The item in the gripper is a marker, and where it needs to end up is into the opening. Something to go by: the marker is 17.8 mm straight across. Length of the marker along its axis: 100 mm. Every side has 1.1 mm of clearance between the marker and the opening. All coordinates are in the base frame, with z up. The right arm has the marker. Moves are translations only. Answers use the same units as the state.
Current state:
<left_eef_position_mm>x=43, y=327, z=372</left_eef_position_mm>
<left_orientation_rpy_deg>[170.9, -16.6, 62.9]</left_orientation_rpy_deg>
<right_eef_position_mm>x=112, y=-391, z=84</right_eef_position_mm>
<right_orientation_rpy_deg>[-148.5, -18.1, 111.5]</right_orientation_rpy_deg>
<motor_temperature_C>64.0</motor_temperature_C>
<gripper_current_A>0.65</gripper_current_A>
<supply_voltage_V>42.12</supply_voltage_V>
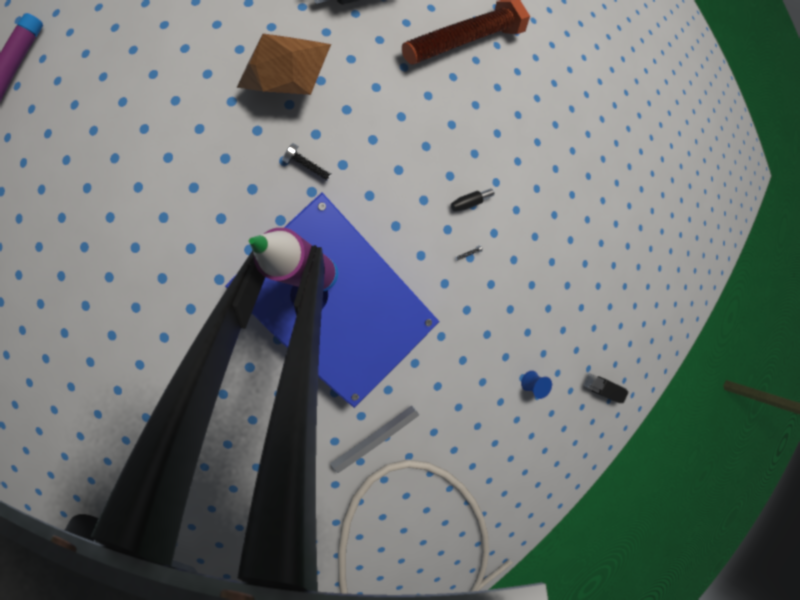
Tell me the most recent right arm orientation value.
[-148.5, -18.1, 111.5]
